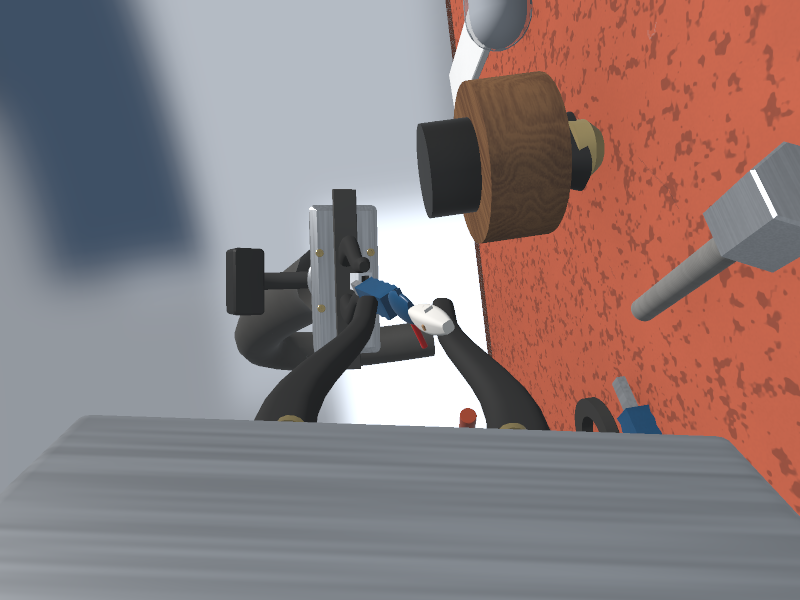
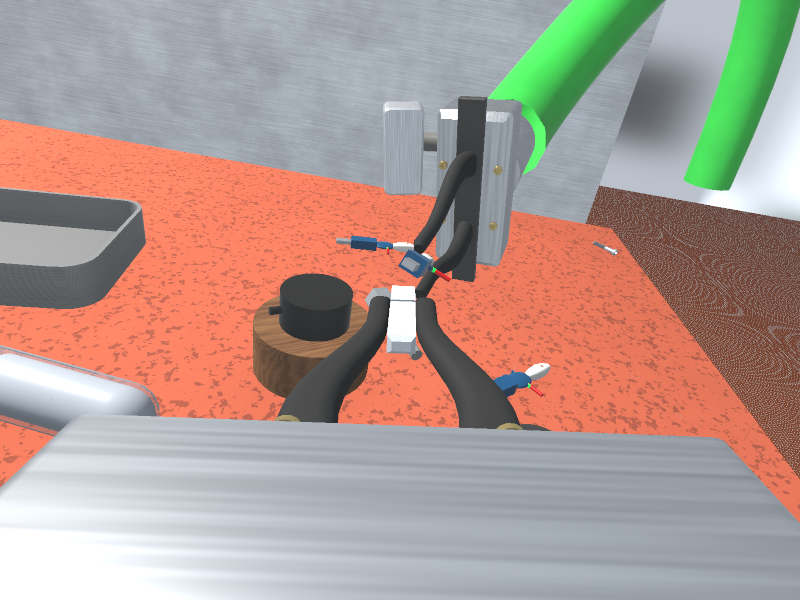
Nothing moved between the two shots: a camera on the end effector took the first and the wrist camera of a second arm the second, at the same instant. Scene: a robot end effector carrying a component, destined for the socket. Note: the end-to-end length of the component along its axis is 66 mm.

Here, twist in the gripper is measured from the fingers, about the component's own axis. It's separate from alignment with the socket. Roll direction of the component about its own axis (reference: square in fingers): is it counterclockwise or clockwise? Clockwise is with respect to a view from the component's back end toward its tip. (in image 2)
Counterclockwise
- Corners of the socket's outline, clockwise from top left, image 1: (361, 275), (368, 275), (369, 288), (361, 288)
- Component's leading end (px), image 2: (408, 264)
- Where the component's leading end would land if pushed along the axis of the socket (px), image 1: (352, 286)
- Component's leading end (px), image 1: (356, 287)
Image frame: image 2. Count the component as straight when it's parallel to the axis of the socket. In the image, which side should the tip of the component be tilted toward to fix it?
Right
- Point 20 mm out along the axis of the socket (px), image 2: (404, 274)
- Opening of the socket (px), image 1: (365, 282)
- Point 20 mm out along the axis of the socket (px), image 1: (371, 282)
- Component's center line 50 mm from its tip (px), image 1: (419, 314)
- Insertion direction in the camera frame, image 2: [-0.02, 0.38, -0.93]
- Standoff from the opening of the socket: 15.3 mm
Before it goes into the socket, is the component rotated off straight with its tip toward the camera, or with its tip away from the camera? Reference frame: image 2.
It's rotated with its tip toward the camera.
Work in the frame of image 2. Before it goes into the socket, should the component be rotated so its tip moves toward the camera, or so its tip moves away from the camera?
It should be rotated so its tip moves away from the camera.
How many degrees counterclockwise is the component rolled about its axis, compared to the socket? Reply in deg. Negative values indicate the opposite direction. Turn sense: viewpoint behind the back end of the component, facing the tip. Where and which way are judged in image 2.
+28.8
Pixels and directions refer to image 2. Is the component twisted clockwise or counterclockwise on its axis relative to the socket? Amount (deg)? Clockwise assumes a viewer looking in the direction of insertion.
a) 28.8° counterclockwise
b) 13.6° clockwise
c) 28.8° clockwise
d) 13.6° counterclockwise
a
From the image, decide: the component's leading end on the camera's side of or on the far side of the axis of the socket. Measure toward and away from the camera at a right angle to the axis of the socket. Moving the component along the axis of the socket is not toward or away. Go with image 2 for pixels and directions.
Camera's side
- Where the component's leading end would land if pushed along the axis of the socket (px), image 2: (408, 278)
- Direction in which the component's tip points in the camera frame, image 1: [-0.46, -0.19, 0.87]
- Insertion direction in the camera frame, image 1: [-0.19, -0.05, 0.98]
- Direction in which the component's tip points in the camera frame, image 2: [-0.16, 0.09, -0.98]
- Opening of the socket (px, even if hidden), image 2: (403, 293)
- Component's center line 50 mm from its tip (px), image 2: (423, 262)
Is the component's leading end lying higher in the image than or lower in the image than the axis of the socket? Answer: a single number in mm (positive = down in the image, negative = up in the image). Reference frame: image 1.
+1.8
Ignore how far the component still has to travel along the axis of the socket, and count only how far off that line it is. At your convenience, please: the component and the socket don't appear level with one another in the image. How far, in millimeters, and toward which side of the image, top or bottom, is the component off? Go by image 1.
Toward the bottom, 1.8 mm
